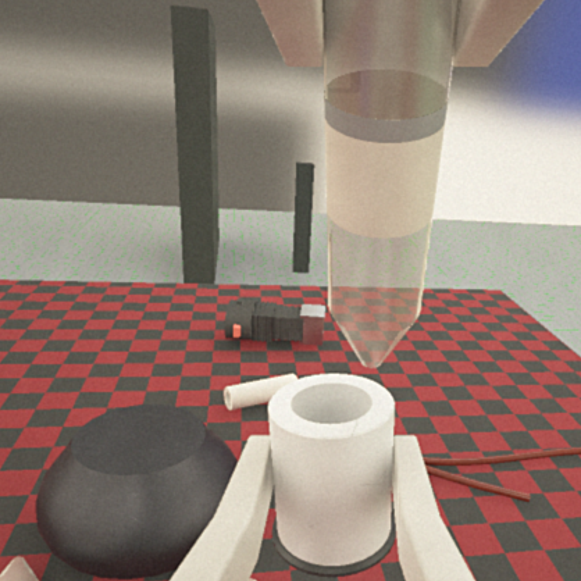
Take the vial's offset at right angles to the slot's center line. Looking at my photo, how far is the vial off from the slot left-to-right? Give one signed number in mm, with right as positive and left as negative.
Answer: +8.9 mm
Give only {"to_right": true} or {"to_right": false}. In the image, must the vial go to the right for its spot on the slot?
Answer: {"to_right": false}
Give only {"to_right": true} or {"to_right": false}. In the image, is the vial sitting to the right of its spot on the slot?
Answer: {"to_right": true}
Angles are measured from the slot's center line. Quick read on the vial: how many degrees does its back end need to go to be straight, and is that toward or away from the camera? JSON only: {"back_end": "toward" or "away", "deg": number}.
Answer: {"back_end": "away", "deg": 21}
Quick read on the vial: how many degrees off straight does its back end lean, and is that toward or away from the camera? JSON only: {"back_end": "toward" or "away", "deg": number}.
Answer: {"back_end": "toward", "deg": 21}
